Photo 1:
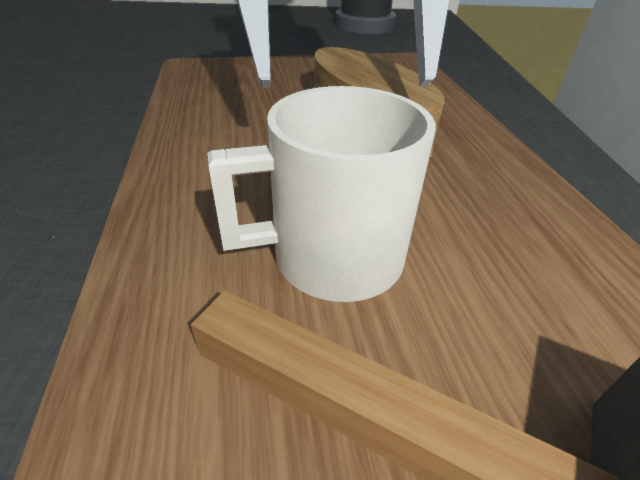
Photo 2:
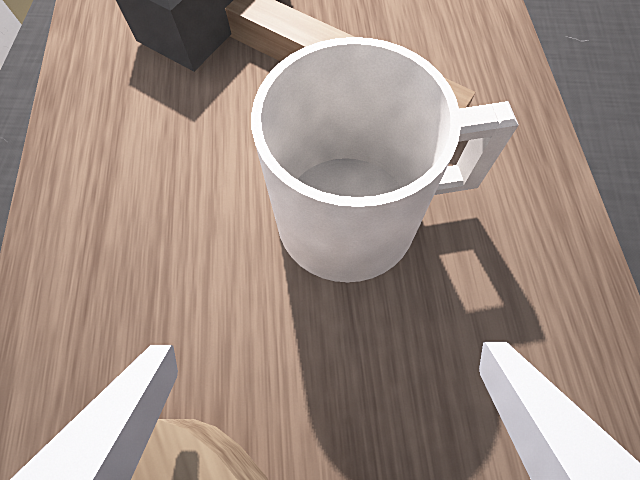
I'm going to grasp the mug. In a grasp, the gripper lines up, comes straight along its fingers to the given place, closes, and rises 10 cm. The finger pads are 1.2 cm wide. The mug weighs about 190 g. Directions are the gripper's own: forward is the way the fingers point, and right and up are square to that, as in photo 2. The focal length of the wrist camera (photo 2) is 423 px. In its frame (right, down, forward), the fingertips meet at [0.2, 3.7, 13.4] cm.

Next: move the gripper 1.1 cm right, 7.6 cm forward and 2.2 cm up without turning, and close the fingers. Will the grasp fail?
No

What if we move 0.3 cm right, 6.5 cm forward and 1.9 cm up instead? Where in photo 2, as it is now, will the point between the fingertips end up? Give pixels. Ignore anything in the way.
[332, 228]

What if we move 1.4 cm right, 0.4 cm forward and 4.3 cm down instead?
[367, 447]
